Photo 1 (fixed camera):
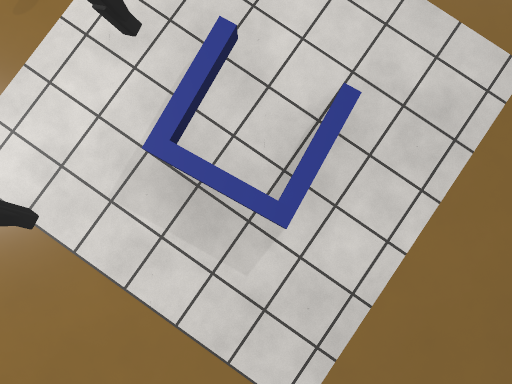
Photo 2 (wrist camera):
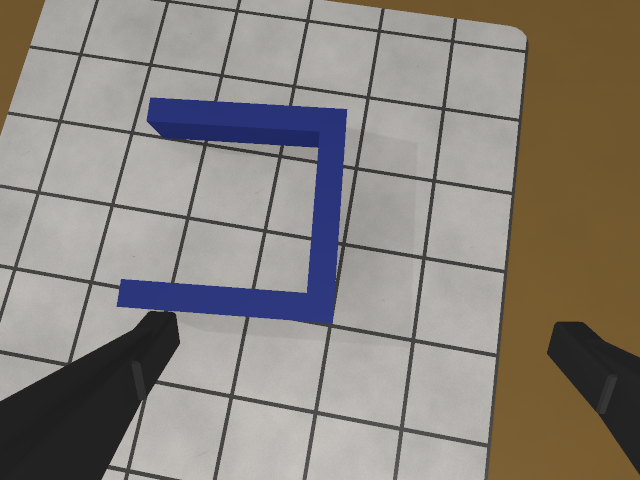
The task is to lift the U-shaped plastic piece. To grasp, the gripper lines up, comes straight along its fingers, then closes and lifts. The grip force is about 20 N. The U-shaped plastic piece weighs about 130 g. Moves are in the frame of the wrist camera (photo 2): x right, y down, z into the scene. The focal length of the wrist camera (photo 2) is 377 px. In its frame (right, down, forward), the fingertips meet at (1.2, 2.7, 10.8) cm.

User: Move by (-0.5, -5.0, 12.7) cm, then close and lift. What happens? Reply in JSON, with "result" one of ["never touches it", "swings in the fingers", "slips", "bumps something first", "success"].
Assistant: {"result": "success"}
